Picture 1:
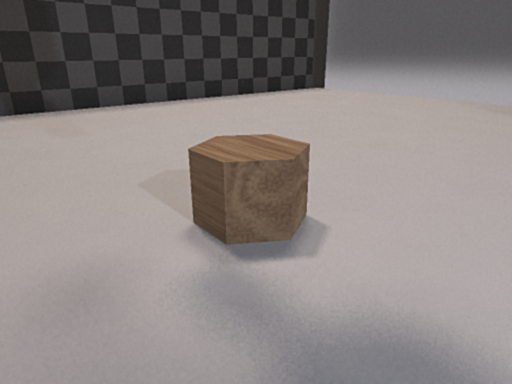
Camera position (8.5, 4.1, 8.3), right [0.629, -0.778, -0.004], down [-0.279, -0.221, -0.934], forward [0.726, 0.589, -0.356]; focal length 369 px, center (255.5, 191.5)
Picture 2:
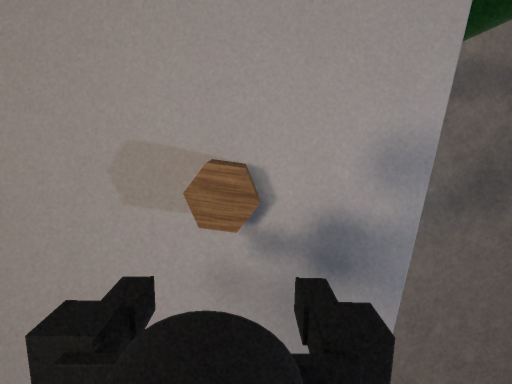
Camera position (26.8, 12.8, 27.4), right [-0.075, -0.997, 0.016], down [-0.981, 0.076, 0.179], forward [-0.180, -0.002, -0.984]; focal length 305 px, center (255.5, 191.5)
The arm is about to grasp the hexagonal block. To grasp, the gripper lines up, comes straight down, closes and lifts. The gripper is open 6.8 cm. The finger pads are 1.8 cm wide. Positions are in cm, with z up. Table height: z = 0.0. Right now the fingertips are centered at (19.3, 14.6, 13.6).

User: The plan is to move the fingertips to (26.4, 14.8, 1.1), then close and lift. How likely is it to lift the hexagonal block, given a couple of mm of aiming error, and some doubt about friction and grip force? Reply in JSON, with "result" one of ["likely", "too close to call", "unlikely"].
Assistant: {"result": "unlikely"}

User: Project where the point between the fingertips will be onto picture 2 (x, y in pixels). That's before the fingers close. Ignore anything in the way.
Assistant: (227, 142)

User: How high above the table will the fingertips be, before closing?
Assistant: 1.1 cm

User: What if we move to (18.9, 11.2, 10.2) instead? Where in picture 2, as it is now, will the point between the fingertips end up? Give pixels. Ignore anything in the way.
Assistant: (286, 266)

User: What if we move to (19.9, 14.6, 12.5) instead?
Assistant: (225, 273)

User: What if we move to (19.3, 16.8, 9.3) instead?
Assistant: (195, 261)

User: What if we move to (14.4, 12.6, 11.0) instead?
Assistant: (269, 344)

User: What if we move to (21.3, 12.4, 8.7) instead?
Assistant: (263, 223)

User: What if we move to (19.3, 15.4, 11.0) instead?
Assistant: (214, 271)

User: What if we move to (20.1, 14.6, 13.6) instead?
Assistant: (223, 278)

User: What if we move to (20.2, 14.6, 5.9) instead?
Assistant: (232, 229)
